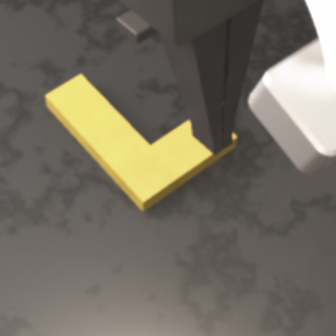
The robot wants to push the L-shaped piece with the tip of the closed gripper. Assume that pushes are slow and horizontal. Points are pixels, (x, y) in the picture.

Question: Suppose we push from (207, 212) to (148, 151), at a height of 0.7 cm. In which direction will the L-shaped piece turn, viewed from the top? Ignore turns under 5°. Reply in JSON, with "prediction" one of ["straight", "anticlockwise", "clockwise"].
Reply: {"prediction": "straight"}
